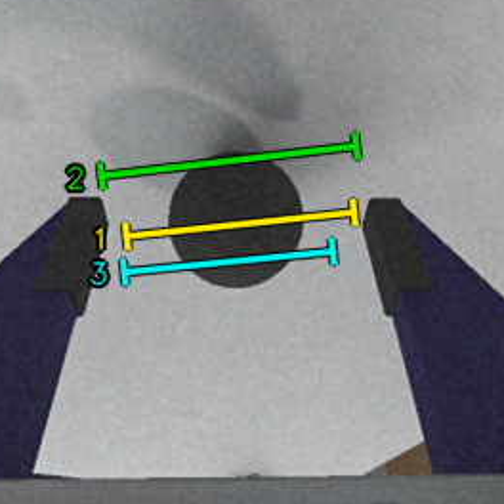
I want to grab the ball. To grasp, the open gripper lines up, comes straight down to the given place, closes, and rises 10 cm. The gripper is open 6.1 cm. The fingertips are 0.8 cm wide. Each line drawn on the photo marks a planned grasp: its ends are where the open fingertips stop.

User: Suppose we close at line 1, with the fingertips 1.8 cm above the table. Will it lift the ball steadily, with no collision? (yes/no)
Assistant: yes
